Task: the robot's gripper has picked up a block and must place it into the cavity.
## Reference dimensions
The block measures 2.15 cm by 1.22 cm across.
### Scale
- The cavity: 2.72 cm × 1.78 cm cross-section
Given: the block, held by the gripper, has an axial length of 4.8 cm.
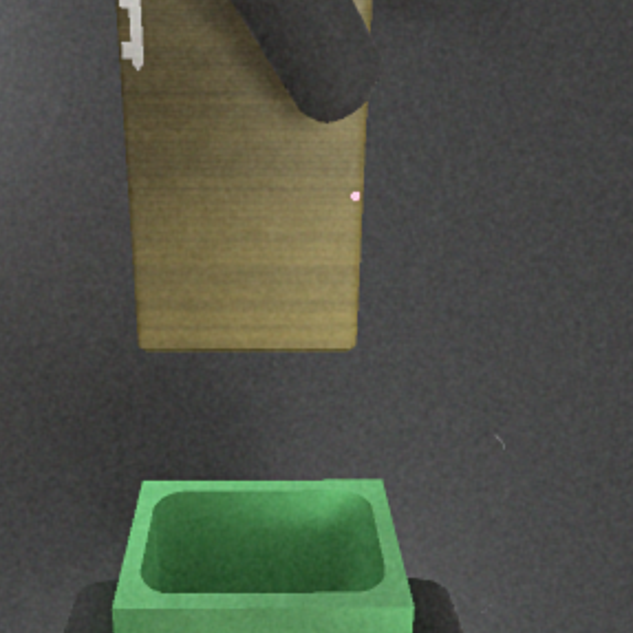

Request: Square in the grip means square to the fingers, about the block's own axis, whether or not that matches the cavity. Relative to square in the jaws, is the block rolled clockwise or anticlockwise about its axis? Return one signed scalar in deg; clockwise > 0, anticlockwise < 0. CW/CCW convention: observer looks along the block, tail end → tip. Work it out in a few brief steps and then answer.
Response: Across its tip, its midline runs from (151, 329) to (344, 328)
Square in the fingers, that would run from (157, 348) to (329, 311)
So it's rolled about 28° clockwise
So: +28
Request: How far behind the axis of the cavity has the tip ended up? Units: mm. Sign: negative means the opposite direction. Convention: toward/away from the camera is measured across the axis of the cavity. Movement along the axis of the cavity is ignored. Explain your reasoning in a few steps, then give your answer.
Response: Tip at (248, 329), cavity at (262, 536)
Gap along the axis ≈ 26.7 mm
Pushed straight in, it lands at (250, 536)
Its miss has a component of 1.1 px away from the viewer
Scale that way ≈ 5.69 px/mm
Offset = 1.1 / 5.69 = 0.2 mm
So: +0.2
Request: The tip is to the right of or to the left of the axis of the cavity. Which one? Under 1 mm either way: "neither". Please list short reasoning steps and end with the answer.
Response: Tip at (248, 329), cavity at (262, 536)
Gap along the axis ≈ 26.7 mm
Pushed straight in, it lands at (250, 536)
Its miss has a component of 12.3 px to the left
Scale that way ≈ 8.5 px/mm
Offset = 12.3 / 8.5 = 1.4 mm
So: Left
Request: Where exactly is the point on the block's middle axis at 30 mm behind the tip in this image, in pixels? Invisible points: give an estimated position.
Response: (245, 29)
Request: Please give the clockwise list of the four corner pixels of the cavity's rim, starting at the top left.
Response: (156, 491), (368, 489), (390, 592), (135, 593)
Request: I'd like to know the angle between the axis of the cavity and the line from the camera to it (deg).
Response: 51°
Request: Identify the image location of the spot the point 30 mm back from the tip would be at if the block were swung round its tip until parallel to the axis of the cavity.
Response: (244, 29)
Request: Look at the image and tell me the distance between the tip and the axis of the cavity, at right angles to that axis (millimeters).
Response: 1.5 mm
